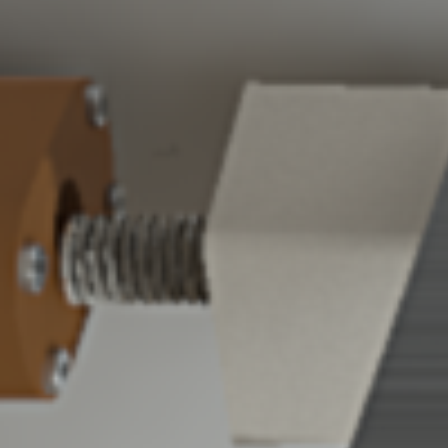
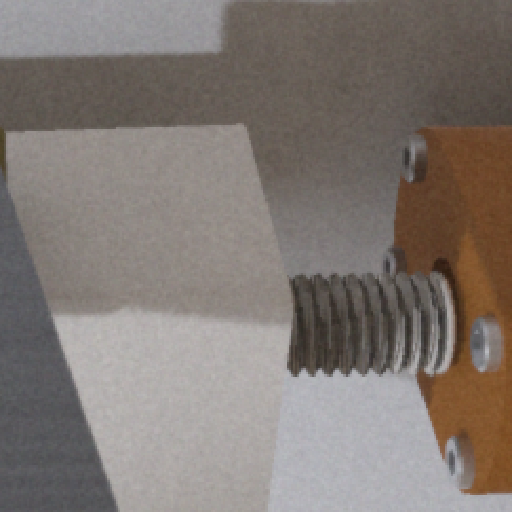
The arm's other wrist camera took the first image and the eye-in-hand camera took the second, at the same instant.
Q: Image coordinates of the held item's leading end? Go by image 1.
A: (74, 259)
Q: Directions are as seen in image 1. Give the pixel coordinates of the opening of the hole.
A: (68, 227)
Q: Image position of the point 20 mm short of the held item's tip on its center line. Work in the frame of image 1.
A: (258, 261)
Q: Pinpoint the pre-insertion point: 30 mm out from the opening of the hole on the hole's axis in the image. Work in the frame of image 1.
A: (343, 228)
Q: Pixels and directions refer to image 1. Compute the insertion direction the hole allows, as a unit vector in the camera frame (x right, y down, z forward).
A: [-1.00, 0.00, 0.01]
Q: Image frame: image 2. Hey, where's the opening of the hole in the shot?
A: (442, 313)
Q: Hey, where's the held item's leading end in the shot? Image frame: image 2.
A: (442, 322)
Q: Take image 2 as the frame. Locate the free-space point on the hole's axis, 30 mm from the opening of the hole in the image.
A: (134, 315)
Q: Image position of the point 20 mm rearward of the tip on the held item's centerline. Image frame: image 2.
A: (232, 326)
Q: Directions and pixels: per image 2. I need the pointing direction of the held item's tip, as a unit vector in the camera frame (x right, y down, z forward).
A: [1.00, -0.02, 0.01]
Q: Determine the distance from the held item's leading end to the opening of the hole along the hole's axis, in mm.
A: 1.1
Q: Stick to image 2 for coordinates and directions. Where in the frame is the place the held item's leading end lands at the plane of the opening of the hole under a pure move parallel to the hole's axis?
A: (453, 322)
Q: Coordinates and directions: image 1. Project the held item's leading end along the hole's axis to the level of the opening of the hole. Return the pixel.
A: (63, 259)
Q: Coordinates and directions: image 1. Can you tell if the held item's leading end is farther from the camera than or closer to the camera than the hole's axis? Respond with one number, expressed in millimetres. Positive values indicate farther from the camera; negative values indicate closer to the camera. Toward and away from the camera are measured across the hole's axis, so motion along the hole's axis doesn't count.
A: -1.6
